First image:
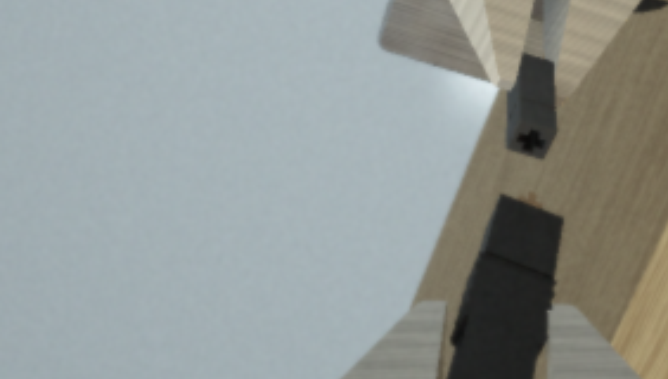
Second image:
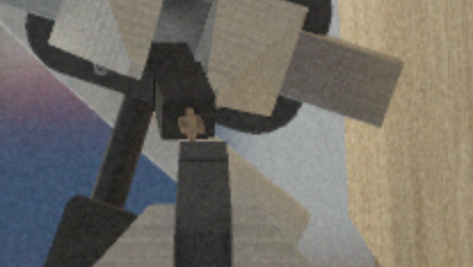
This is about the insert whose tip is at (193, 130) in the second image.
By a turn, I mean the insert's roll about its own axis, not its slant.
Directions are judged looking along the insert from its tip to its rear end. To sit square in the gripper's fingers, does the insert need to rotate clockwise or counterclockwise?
Clockwise
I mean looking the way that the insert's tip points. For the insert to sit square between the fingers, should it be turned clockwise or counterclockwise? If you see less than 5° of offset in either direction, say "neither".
Counterclockwise
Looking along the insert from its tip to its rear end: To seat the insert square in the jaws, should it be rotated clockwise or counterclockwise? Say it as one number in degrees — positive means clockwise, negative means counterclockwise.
16.6
